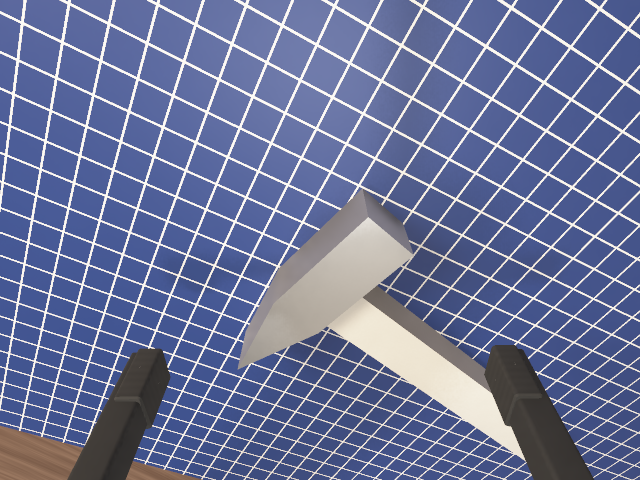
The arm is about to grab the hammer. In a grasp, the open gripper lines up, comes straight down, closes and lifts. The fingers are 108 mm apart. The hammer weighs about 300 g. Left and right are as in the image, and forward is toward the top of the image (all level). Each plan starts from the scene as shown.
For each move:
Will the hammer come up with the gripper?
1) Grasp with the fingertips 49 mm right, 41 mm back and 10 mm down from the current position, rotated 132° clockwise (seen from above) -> No
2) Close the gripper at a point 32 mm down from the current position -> Yes
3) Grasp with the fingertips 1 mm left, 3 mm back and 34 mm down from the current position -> Yes
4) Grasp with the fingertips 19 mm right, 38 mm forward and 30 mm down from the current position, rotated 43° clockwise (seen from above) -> Yes
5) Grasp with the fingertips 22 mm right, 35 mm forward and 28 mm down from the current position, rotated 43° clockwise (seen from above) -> Yes
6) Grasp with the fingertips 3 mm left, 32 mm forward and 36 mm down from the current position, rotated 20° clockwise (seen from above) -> Yes
